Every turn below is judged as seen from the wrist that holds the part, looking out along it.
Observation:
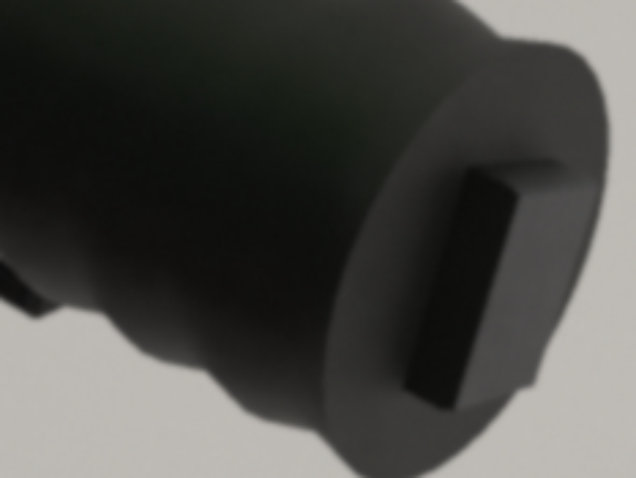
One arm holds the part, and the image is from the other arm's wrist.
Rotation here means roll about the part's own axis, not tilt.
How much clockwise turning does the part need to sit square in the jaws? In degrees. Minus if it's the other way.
17
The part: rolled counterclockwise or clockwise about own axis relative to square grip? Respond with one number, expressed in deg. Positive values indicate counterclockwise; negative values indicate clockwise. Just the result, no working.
17
